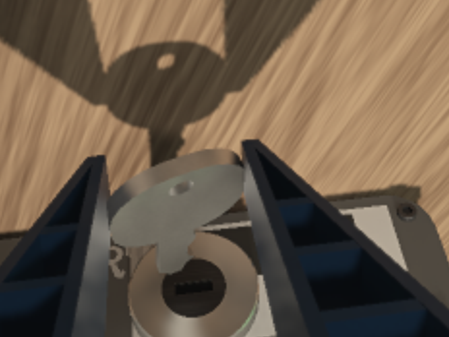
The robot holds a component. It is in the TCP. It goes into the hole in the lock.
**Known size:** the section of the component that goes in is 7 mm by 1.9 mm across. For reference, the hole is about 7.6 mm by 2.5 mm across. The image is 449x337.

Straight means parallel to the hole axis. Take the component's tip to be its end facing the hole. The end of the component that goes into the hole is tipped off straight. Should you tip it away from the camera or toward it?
toward

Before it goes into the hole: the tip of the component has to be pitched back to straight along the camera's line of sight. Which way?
Toward the lens

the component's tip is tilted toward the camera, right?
no

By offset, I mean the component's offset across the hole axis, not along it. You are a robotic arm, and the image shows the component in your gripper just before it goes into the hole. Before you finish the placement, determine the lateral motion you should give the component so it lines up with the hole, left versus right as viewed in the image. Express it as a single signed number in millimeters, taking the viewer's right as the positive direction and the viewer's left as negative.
+3.3 mm

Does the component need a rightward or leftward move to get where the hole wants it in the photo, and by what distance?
Rightward, 3.3 mm

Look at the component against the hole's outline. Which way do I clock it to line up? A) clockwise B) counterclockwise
A

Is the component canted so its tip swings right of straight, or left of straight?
Left

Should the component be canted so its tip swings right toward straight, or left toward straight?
Right

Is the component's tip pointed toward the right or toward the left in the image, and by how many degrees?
Toward the left, 3°

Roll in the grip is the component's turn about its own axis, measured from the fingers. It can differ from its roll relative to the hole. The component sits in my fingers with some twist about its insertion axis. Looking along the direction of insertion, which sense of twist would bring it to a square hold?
Clockwise
